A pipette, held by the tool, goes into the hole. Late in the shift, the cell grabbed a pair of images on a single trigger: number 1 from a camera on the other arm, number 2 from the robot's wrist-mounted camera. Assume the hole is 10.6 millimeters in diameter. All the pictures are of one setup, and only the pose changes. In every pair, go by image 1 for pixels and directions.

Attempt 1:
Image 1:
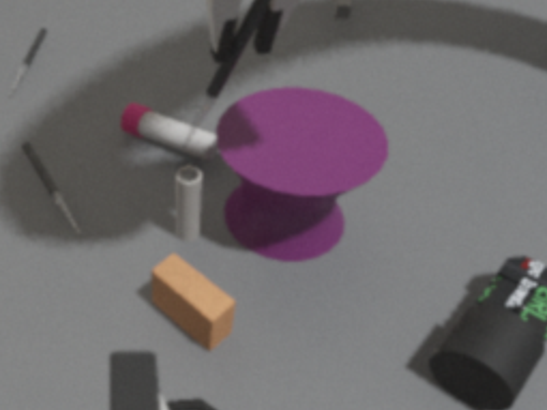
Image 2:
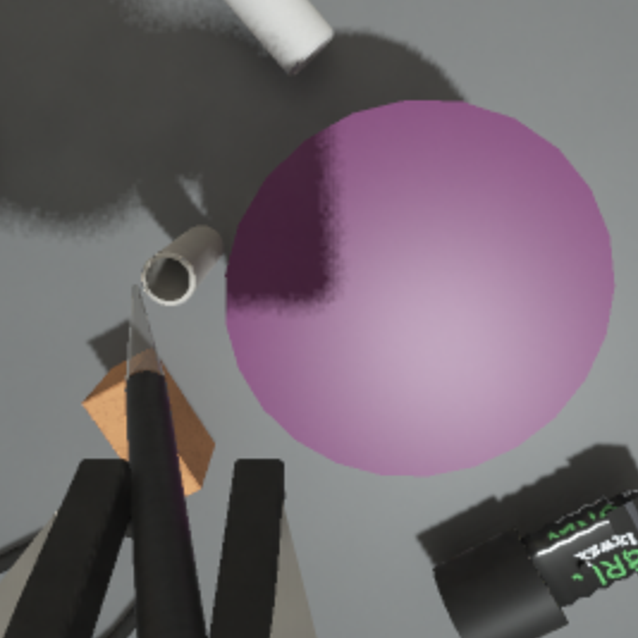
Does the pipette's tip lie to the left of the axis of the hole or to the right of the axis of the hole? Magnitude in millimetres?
3.5 mm left

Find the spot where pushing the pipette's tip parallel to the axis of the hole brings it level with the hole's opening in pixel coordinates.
(182, 173)

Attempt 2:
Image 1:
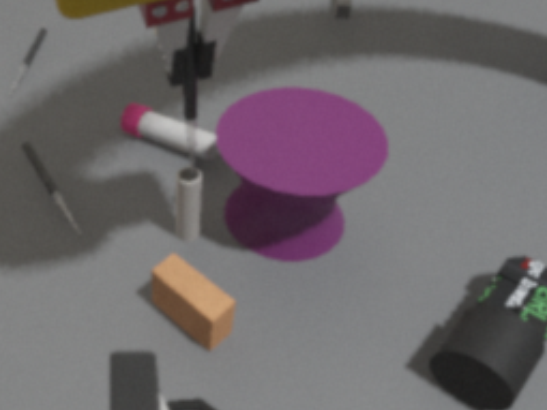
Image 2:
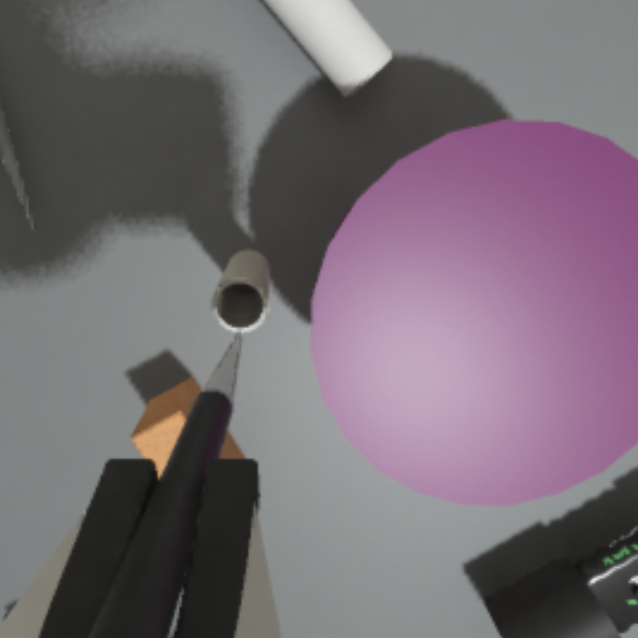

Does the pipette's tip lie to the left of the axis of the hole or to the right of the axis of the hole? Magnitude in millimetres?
1.8 mm right

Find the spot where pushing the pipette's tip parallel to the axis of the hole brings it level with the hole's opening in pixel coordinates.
(192, 181)

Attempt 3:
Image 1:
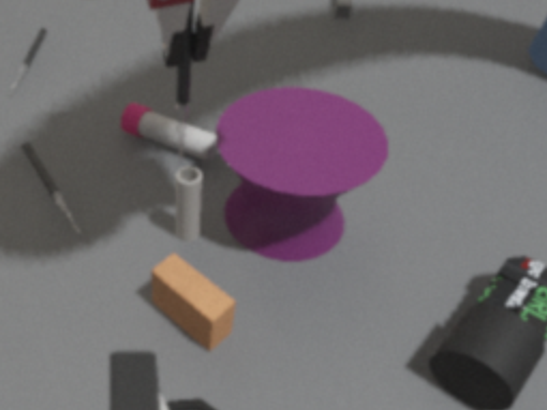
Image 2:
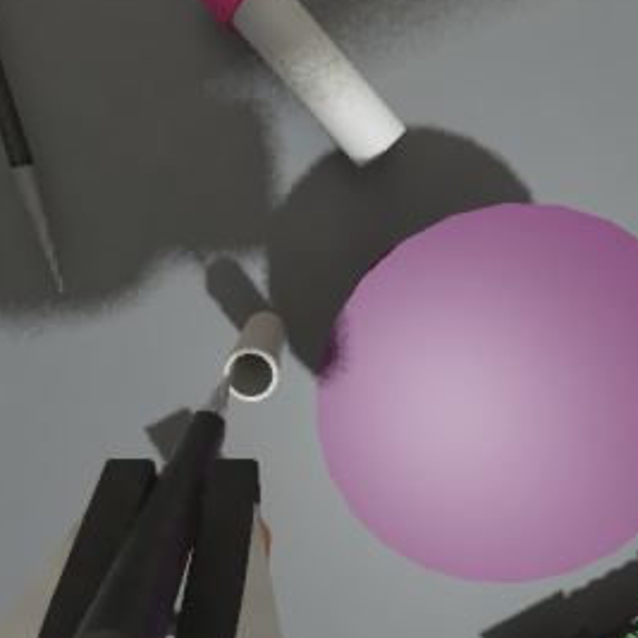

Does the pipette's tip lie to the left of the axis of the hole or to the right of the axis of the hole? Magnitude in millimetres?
4.7 mm left

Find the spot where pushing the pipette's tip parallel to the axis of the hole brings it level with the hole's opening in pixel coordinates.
(180, 174)

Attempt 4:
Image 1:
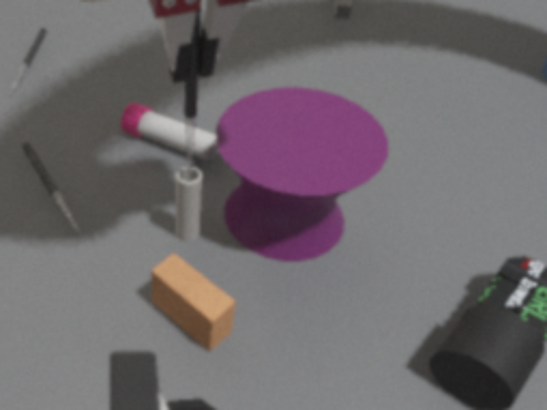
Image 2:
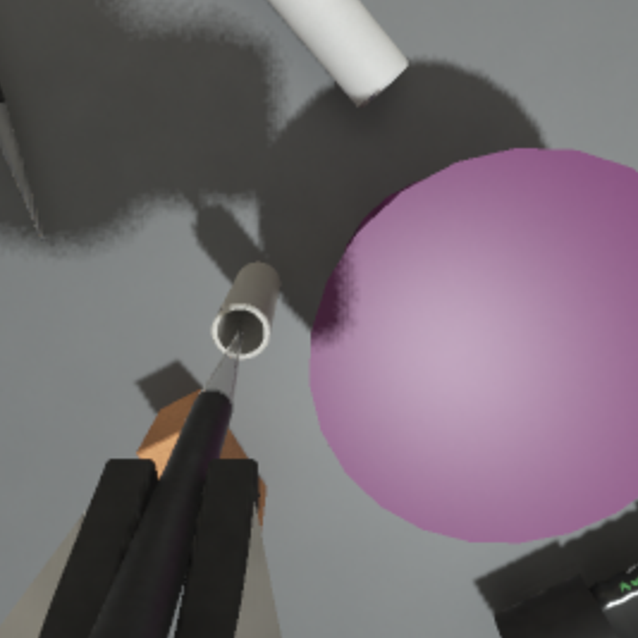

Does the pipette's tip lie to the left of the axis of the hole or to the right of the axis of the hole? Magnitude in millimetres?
0.0 mm

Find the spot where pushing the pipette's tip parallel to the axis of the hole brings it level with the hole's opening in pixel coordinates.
(189, 174)

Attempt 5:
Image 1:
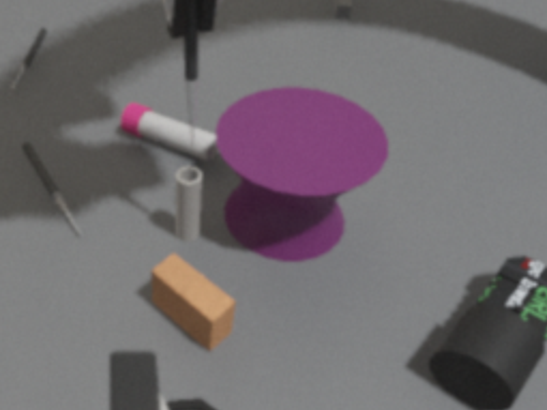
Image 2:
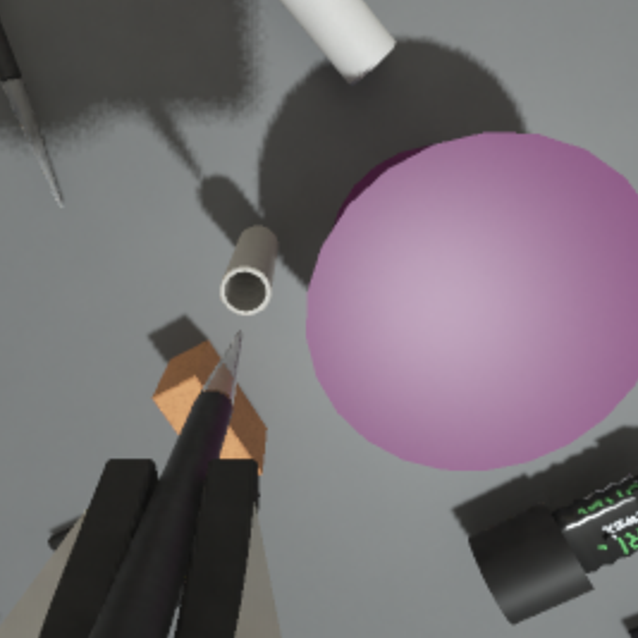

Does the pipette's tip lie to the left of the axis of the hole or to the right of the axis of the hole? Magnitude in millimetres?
1.5 mm right

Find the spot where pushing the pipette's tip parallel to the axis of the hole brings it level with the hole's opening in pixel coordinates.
(191, 177)
